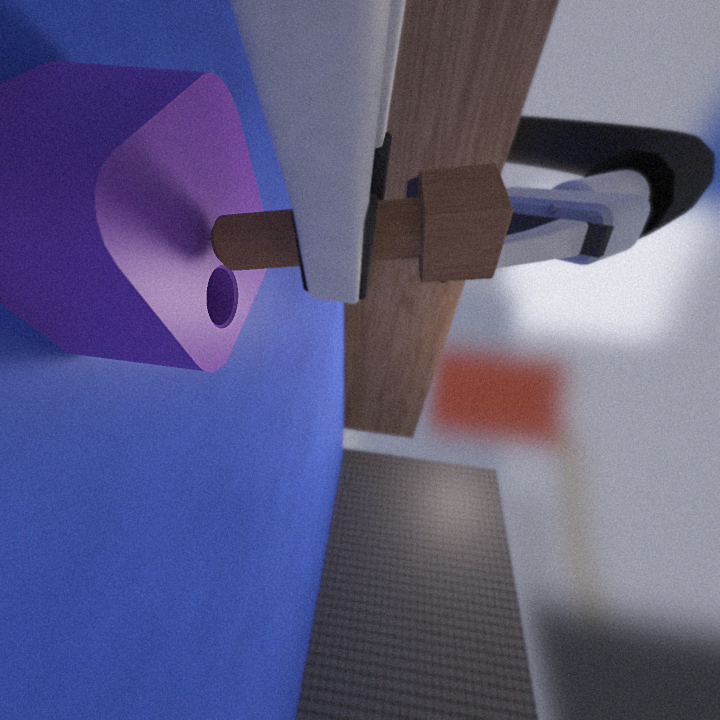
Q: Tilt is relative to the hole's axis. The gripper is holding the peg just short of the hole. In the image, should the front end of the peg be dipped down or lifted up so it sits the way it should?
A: up
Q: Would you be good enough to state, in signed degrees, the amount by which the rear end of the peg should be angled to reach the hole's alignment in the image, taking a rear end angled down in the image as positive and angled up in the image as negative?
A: +9°
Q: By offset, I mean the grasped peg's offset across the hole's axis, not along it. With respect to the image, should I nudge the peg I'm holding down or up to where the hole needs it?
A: down
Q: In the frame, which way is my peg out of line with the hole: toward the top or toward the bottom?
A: top
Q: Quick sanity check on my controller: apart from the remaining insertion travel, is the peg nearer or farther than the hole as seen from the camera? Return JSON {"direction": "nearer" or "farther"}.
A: {"direction": "nearer"}
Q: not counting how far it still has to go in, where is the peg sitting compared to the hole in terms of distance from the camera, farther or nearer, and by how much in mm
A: nearer, 7 mm
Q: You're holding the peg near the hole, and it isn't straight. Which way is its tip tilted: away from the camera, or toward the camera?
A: away
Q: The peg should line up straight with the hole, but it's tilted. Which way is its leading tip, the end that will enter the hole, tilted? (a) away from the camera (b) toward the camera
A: a
